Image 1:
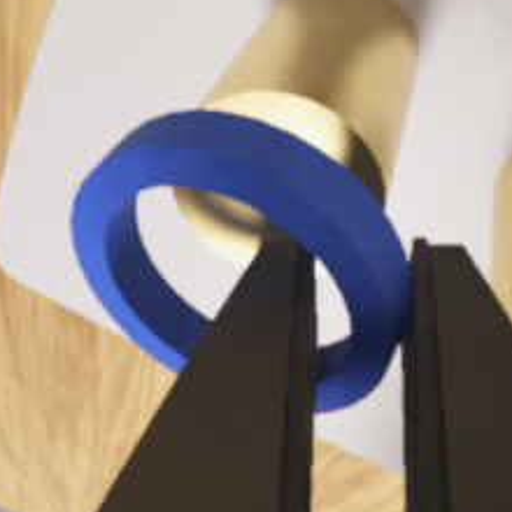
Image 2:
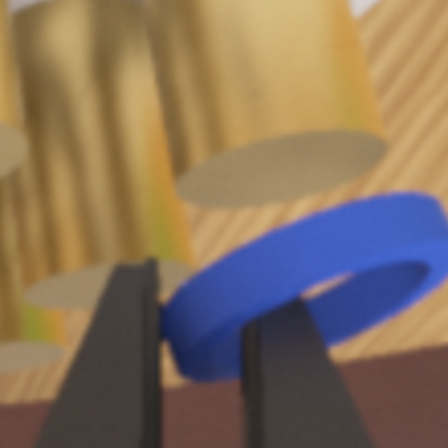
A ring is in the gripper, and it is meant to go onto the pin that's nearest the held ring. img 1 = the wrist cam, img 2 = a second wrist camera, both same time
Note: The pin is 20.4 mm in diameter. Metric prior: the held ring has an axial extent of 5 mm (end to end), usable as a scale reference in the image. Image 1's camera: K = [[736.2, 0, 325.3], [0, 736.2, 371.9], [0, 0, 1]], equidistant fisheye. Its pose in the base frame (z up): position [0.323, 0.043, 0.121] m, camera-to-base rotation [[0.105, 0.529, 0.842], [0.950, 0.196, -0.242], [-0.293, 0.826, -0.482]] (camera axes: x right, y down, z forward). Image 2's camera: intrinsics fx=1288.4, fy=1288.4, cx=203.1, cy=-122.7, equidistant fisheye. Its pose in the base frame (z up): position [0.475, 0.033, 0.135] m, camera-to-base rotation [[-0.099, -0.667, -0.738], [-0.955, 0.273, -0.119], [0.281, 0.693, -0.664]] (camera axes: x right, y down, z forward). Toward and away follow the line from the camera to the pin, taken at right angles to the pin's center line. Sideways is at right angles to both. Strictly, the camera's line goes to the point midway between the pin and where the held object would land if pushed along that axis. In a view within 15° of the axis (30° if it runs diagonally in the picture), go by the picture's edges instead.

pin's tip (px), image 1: [274, 192]
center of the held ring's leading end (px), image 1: [249, 256]
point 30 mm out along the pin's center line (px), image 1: [162, 461]
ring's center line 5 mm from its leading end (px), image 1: [221, 297]
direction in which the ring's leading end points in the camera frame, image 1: [0.37, -0.74, 0.57]
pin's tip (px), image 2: [282, 172]
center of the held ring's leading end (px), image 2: [300, 267]
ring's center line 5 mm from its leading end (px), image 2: [322, 315]
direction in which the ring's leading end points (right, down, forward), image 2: [-0.35, -0.75, 0.55]
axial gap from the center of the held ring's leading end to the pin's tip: 9.4 mm
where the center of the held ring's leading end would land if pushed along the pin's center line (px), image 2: [280, 172]
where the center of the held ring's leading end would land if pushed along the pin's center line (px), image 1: [276, 192]
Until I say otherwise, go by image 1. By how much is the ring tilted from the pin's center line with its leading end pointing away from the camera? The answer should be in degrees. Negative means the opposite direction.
-8
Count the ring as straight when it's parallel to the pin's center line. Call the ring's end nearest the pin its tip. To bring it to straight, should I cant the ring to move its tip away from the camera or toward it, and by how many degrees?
Tip away from the camera, 8°
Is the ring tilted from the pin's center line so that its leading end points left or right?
right
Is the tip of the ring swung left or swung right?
It's swung right.
